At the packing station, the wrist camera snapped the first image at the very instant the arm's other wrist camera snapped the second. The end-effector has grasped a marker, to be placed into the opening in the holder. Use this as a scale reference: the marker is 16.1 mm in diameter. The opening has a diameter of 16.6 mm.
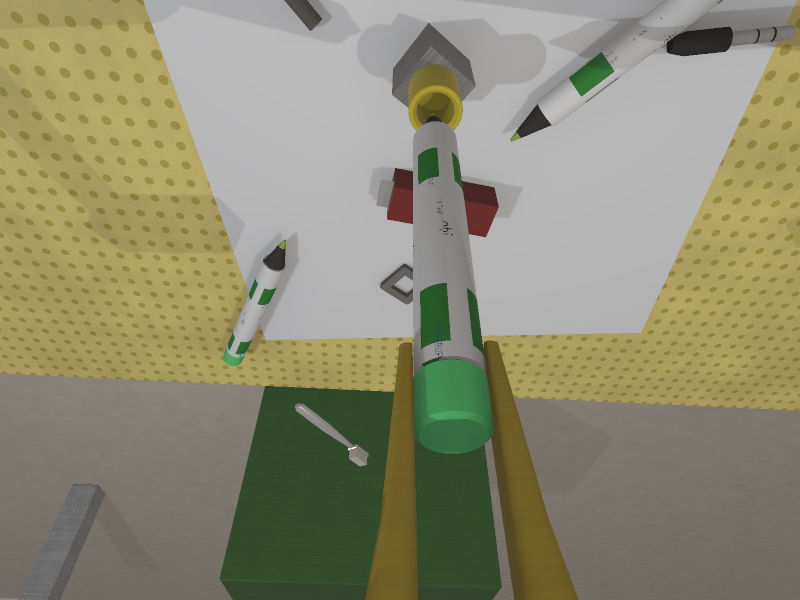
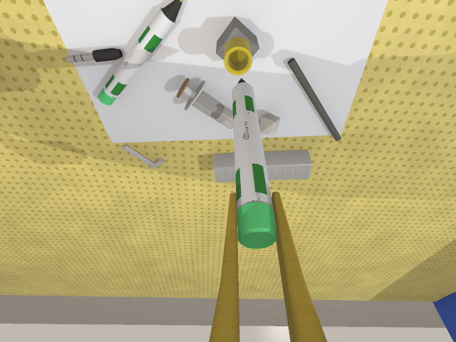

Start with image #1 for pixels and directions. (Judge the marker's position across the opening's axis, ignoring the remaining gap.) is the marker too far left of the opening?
yes

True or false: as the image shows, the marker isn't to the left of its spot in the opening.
False

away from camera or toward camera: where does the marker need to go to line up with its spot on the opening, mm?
away from camera, 7.2 mm
